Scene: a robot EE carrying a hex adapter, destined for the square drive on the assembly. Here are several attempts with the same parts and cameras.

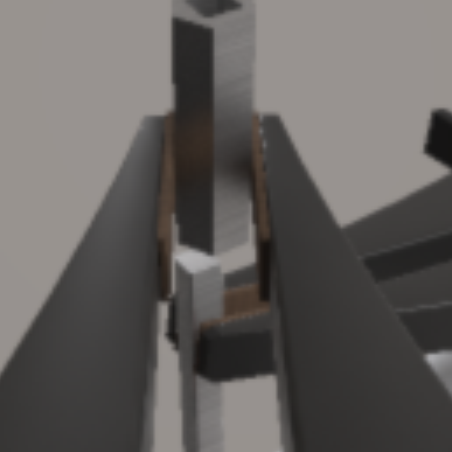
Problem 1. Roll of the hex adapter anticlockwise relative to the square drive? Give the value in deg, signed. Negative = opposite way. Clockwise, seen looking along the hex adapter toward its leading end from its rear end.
+1
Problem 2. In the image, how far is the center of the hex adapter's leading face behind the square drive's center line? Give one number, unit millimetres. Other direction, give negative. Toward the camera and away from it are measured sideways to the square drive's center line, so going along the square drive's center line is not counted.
-1.1
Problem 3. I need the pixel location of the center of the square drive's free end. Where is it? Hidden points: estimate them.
(197, 259)
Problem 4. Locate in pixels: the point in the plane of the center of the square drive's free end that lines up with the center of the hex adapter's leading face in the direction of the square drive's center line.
(212, 263)
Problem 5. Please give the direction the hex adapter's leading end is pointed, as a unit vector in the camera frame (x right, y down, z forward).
[-0.02, 0.83, 0.56]

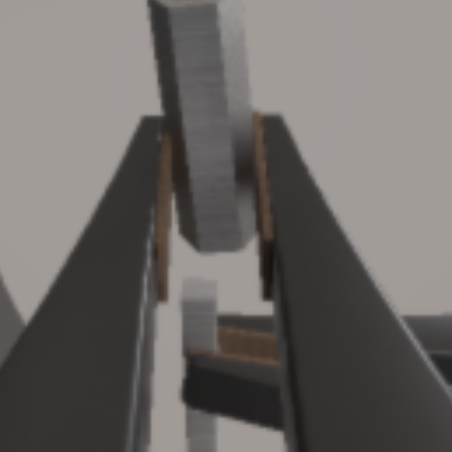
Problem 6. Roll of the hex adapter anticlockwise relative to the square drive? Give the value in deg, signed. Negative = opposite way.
+4
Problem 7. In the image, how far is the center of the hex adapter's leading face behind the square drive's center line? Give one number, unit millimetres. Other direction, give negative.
-5.3
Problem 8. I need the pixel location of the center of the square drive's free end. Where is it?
(199, 289)
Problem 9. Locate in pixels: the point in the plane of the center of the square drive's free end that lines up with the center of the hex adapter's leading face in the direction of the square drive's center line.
(221, 306)
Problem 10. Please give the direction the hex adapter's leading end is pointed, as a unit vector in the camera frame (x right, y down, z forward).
[0.08, 0.88, 0.46]

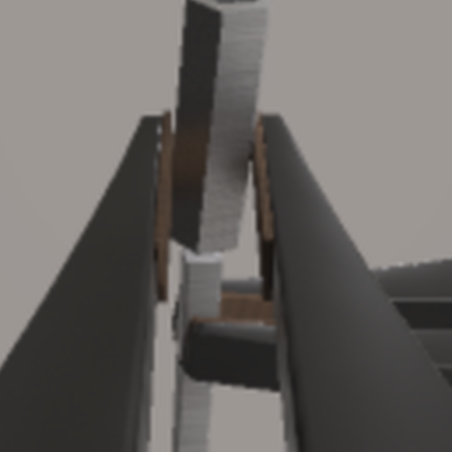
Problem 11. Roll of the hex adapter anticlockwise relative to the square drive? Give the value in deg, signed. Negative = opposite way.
+10
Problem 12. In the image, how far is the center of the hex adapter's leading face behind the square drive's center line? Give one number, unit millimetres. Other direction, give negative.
0.0
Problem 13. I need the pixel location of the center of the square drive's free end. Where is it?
(202, 252)
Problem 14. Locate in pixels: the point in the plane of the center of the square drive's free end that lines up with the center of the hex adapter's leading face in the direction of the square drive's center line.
(203, 252)
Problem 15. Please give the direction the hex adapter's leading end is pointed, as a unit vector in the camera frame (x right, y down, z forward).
[-0.10, 0.87, 0.49]

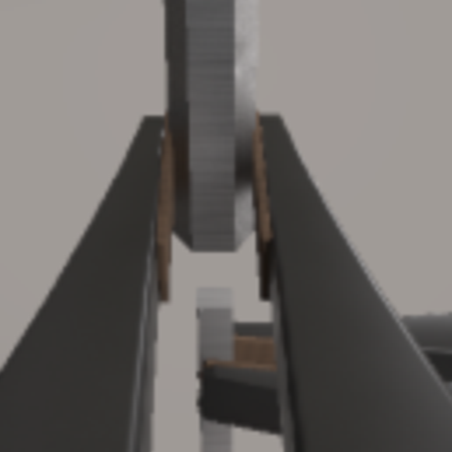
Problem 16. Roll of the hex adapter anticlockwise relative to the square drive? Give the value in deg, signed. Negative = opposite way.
0
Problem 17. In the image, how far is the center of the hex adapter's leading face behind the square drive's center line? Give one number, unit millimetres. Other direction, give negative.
0.0
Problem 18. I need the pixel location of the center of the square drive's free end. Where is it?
(214, 298)
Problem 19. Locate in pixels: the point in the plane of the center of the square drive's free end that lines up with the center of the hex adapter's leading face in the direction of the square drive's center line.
(214, 298)
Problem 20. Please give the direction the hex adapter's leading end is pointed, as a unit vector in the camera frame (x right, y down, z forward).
[0.00, 0.91, 0.42]

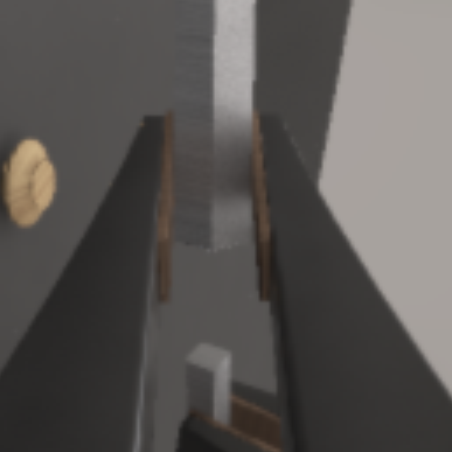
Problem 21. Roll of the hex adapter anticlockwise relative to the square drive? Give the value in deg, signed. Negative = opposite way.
-1
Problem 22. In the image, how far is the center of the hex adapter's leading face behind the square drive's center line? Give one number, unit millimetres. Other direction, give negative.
-3.2
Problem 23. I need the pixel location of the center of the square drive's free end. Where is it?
(207, 356)
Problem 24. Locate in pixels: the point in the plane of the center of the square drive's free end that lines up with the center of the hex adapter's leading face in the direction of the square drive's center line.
(213, 367)
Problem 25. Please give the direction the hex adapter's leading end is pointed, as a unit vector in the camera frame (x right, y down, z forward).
[-0.02, 0.97, 0.25]

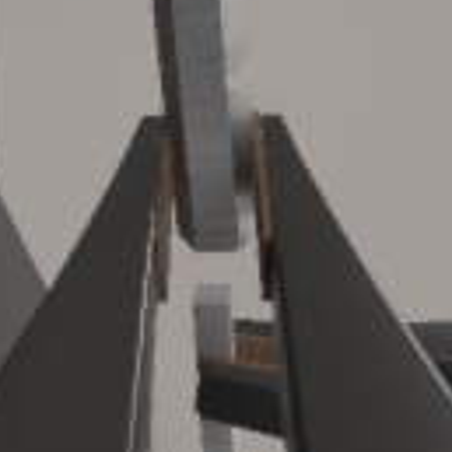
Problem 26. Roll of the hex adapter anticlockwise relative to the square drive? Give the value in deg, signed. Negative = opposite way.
+5
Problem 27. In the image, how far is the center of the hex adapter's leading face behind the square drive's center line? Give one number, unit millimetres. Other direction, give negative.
+1.7
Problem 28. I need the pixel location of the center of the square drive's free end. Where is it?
(212, 293)
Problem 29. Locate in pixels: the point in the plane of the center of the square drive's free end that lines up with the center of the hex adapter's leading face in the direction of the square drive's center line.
(221, 287)
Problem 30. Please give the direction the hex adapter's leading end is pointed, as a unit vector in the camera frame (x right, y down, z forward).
[0.07, 0.91, 0.40]

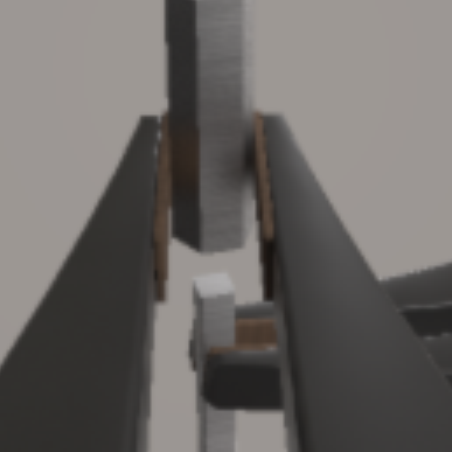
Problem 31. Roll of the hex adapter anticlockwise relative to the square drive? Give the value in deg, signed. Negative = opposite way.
0
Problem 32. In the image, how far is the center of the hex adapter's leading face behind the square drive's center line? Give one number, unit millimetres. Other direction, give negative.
-0.1
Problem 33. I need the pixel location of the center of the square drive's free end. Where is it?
(213, 284)
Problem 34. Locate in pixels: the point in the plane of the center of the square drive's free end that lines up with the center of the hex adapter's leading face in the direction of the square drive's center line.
(214, 284)
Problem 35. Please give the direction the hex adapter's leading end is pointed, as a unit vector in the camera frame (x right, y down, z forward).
[0.00, 0.91, 0.42]

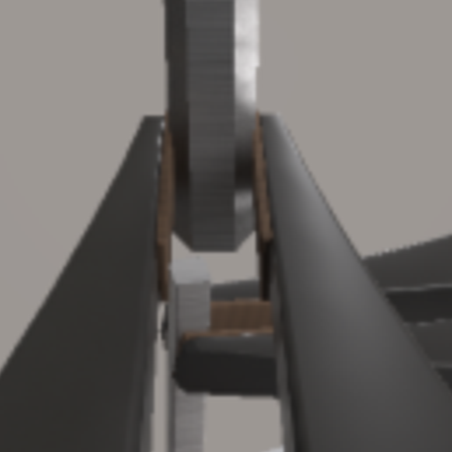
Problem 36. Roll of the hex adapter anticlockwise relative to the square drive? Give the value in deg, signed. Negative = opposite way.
-14
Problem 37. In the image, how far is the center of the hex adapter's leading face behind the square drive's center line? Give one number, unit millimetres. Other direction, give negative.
+3.4
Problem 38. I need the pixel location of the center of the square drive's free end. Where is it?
(189, 270)
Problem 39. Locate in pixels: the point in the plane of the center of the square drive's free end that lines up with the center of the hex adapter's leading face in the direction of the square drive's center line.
(212, 258)
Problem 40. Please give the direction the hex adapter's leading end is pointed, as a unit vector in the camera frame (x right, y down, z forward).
[0.00, 0.91, 0.42]
